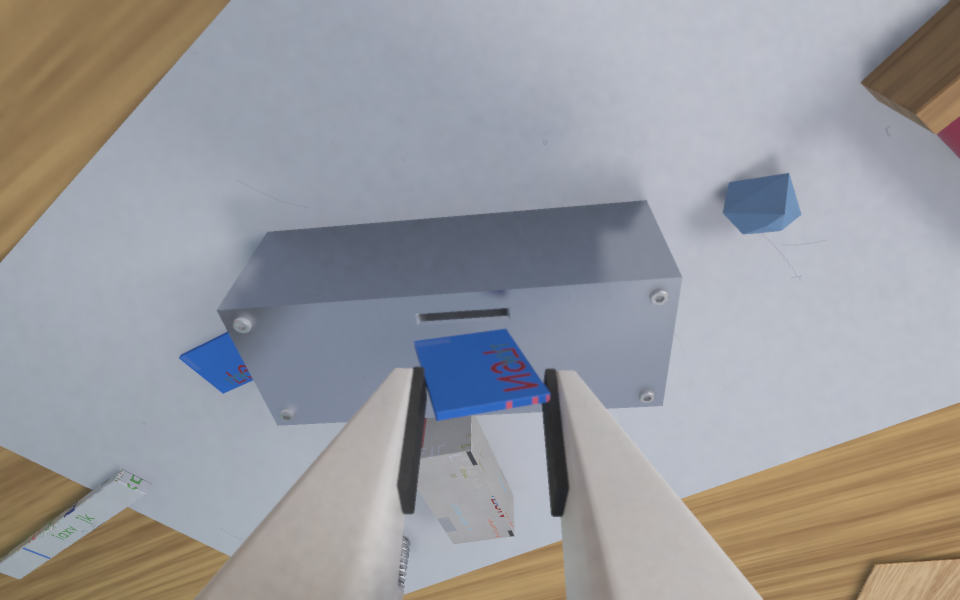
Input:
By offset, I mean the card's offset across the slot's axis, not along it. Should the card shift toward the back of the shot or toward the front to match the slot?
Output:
Toward the back
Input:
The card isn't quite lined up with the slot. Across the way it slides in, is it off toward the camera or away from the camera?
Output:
toward
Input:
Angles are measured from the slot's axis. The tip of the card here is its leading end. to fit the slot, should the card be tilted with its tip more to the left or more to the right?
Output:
right
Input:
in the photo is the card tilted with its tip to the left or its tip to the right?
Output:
left
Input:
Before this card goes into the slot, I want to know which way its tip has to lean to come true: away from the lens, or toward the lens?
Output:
Toward the lens
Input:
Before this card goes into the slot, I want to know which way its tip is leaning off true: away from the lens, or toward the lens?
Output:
Away from the lens
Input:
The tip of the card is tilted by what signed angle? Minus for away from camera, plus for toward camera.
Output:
-17°
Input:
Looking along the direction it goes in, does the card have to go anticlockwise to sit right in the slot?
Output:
Yes
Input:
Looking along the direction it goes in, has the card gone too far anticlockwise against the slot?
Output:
No
